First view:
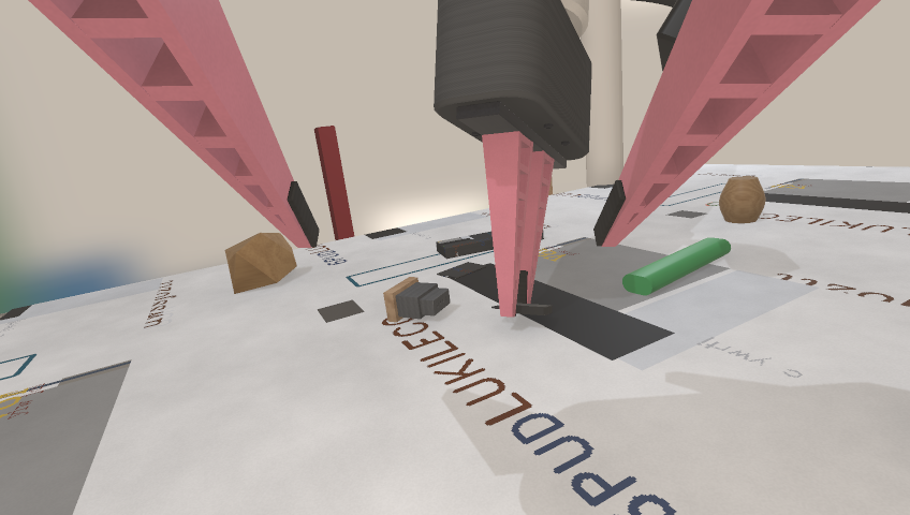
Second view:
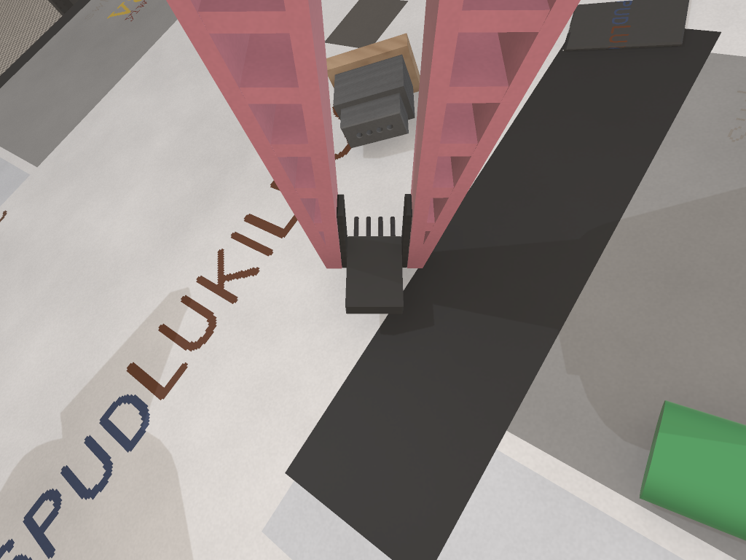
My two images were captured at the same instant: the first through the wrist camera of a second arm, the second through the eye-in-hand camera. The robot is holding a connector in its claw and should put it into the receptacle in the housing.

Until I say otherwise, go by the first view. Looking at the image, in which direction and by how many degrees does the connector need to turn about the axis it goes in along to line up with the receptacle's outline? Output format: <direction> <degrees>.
counterclockwise 19
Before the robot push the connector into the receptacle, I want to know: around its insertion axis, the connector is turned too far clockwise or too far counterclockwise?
Too far clockwise
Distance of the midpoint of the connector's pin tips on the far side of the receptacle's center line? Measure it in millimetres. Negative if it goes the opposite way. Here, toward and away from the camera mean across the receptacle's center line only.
-0.1
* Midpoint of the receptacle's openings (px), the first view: (442, 301)
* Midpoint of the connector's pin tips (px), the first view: (495, 306)
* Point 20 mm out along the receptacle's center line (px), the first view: (471, 304)
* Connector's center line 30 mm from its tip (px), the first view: (547, 310)
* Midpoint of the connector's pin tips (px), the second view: (374, 217)
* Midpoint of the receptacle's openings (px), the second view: (374, 131)
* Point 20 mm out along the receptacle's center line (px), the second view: (374, 178)
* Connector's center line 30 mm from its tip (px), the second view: (374, 308)
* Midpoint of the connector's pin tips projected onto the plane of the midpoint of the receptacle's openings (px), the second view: (374, 131)
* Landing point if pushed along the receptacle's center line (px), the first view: (441, 302)
